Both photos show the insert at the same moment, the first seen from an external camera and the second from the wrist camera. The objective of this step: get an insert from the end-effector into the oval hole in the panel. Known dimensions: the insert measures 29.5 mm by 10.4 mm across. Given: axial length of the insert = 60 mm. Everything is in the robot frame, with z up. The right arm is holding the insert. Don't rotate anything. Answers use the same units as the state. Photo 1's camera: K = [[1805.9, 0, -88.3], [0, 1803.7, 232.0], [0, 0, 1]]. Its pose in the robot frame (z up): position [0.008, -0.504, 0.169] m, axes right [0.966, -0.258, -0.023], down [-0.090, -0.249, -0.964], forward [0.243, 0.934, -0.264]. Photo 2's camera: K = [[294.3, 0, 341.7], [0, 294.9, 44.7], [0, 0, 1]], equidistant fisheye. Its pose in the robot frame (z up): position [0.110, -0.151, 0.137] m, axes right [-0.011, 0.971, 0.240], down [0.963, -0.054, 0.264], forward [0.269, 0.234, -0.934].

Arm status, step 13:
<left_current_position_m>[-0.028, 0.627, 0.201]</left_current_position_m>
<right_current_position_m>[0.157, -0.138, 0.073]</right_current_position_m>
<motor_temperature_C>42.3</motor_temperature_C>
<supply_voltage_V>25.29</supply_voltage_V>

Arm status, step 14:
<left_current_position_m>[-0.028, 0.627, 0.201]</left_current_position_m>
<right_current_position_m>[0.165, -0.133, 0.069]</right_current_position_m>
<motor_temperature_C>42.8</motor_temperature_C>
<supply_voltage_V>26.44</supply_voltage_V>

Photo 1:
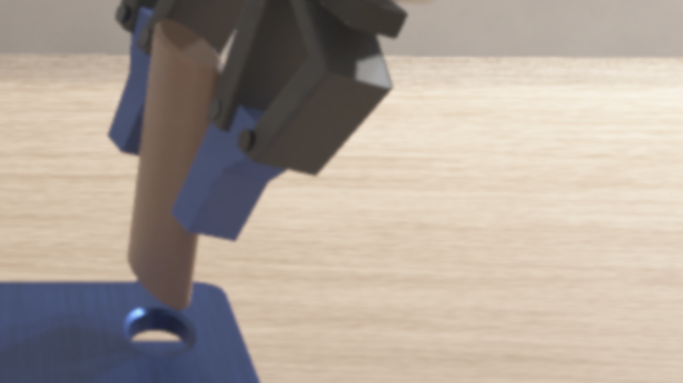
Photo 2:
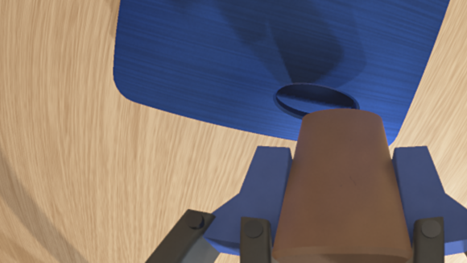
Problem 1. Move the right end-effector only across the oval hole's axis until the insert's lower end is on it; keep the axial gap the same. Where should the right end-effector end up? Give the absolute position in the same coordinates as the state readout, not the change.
[0.163, -0.140, 0.069]
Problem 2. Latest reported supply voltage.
26.44 V
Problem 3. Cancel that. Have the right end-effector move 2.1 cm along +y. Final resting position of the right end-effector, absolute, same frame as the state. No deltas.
[0.165, -0.112, 0.069]
